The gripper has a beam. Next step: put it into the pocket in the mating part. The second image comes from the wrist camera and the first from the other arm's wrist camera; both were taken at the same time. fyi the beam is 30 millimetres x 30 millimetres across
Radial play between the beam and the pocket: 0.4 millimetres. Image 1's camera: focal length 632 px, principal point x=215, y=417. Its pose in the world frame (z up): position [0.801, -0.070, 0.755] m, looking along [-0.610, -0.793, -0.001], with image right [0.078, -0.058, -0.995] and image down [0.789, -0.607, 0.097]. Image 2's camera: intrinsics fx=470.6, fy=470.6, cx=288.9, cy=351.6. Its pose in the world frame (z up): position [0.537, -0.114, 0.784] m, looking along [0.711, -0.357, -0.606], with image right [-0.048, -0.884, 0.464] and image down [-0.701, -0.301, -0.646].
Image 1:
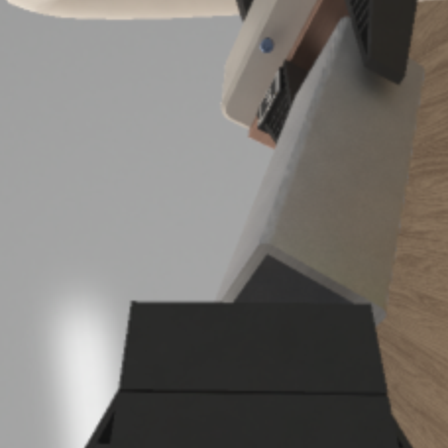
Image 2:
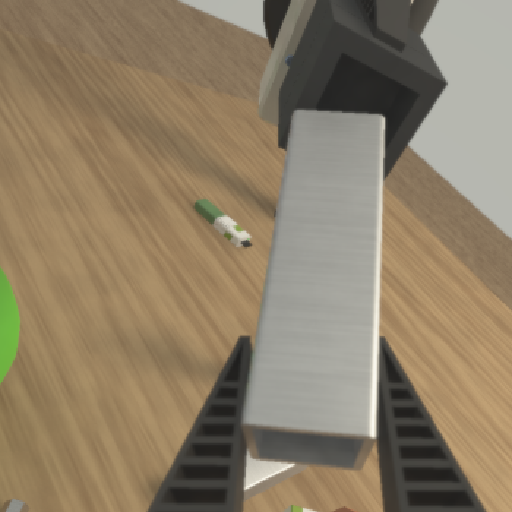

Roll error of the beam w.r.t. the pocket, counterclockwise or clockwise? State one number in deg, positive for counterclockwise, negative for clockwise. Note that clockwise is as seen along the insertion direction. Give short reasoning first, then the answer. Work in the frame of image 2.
Across its leading end, its midline runs from x=292, y=148 to x=378, y=154
Matched to the pocket, that would run from x=296, y=133 to x=372, y=168
So it's rolled about 25° counterclockwise
Answer: 25
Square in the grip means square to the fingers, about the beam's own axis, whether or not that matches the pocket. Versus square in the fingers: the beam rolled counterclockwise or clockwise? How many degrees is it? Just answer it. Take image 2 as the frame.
1° counterclockwise
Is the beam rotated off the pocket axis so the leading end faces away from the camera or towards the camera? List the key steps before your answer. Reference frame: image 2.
Leading end at x=335, y=151
50 mm back along its center line: x=324, y=265
If it were straight, that would be at x=347, y=237
The difference has a component of 25.2 px away from the camera
At about 2.78 px/mm, that's 25.2 / 2.78 = 9.1 mm
Its back end leans asin(9.1 / 50) = 10° that way, so its leading end points towards the camera
Answer: towards
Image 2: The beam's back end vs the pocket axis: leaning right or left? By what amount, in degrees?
10° left
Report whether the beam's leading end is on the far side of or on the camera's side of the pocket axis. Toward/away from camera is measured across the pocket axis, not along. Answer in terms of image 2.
far side
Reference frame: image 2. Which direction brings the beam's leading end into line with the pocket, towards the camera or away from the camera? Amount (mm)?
3.8 mm towards
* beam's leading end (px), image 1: x=290, y=320
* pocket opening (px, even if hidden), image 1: x=246, y=380
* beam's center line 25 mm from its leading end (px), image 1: x=310, y=248
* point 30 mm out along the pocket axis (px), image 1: x=244, y=285
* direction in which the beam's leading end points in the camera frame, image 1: [-0.26, 0.77, -0.58]
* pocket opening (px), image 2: x=358, y=116
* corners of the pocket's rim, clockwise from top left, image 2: x=342, y=52, x=420, y=94, x=372, y=170, x=301, y=138
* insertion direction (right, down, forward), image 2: [0.00, -0.76, 0.65]
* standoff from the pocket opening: 12.6 mm
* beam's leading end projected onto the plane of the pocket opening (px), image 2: x=332, y=134
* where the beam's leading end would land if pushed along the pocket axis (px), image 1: x=293, y=364
